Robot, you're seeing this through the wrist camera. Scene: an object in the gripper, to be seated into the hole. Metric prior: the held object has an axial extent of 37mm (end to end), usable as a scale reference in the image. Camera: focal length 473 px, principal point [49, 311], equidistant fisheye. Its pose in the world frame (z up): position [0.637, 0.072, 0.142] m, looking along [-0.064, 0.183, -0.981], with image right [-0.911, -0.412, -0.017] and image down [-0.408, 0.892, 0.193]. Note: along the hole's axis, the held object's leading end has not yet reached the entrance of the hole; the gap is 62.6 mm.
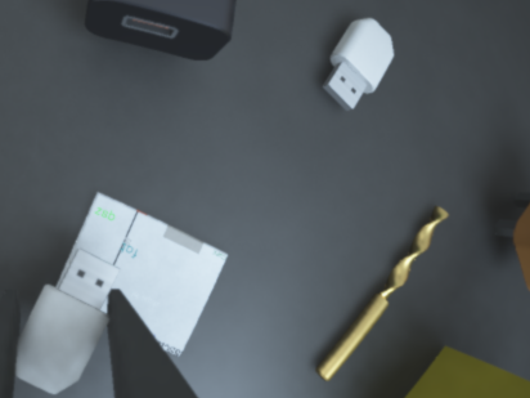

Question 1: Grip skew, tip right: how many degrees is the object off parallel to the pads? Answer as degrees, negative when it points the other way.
26.9
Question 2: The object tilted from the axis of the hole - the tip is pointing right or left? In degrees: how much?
Right, 14.1 deg
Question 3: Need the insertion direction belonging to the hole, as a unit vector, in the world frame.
[0.22, -0.98, 0.00]
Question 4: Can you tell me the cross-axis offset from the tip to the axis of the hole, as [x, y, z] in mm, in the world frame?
[-0.3, -0.1, 5.0]
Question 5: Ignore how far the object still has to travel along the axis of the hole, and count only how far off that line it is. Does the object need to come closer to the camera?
Yes.
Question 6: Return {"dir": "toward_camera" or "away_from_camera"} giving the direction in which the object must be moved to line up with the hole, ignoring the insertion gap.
{"dir": "toward_camera"}
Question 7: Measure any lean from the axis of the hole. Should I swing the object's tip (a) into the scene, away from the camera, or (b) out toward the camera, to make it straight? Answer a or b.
b
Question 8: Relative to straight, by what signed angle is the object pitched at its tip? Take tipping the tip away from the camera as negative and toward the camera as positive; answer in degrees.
-7.0°
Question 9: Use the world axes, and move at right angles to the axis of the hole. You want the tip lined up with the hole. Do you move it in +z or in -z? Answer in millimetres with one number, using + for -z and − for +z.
-5.0
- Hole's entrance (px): [149, 27]
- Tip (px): [99, 258]
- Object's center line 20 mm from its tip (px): [64, 327]
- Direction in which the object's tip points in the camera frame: [0.45, -0.89, -0.09]
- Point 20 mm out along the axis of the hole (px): [136, 96]
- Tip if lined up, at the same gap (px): [102, 260]
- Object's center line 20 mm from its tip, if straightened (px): [82, 332]
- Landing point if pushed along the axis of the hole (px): [145, 33]
